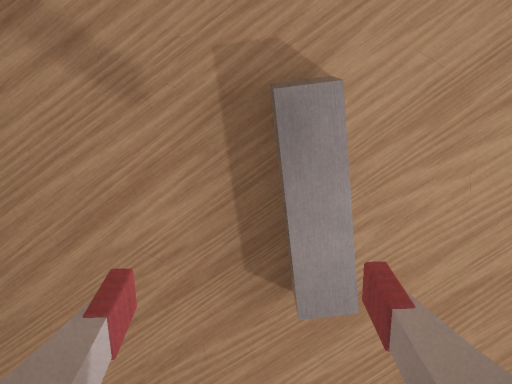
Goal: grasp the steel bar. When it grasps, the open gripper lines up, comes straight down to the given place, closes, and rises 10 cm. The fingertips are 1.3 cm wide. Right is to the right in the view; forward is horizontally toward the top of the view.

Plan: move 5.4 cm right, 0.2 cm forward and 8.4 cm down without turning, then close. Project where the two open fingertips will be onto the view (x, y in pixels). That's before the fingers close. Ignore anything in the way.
(271, 206) and (425, 202)

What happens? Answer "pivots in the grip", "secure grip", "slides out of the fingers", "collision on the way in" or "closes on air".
secure grip

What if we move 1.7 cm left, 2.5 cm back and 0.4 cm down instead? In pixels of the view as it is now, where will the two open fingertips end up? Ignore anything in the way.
(96, 342) and (311, 335)
